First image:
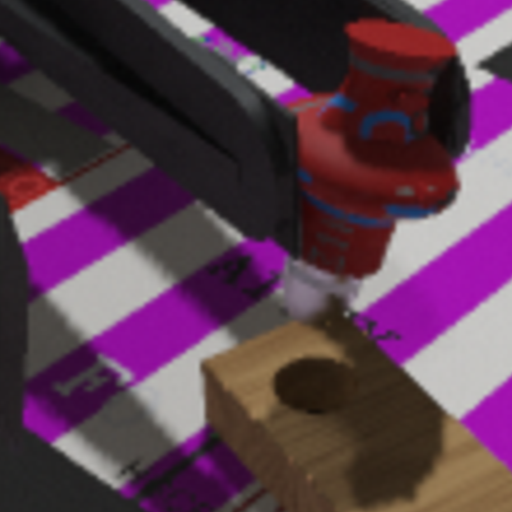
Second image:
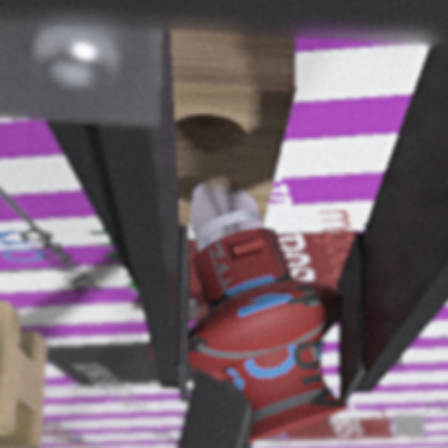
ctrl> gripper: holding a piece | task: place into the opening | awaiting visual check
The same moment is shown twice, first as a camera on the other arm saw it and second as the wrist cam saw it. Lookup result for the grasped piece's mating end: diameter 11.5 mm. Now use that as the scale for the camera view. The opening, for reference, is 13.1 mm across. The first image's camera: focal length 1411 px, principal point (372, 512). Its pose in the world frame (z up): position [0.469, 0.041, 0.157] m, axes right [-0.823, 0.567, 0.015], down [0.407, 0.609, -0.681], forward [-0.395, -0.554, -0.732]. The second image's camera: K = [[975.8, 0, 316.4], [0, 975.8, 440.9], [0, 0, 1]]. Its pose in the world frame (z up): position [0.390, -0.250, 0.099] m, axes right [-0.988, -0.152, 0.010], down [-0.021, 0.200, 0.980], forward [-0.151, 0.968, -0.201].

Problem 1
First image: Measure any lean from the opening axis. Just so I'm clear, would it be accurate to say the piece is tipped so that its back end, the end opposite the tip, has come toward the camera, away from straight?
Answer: No
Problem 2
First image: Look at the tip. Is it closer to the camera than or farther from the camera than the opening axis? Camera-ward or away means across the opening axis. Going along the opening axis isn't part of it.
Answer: farther
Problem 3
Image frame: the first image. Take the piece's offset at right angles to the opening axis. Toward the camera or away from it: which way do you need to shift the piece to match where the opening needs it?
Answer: Toward
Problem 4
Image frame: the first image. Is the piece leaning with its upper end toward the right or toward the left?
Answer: Its upper end is leaning toward the right.
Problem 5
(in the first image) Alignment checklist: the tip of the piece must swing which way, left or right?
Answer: right
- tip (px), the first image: (309, 315)
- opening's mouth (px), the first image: (315, 384)
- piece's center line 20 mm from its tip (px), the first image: (350, 194)
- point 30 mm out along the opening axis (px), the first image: (311, 219)
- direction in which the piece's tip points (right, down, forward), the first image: [-0.31, 0.76, 0.57]
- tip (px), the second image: (213, 187)
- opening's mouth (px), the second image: (208, 133)
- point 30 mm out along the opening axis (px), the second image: (205, 298)
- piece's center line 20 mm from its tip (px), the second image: (252, 296)
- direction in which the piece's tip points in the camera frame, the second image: [-0.34, -0.93, 0.11]
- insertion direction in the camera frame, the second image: [-0.01, -0.98, 0.20]
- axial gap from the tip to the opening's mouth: 11 mm
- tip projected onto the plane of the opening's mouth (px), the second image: (213, 126)
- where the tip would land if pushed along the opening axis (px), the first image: (310, 372)
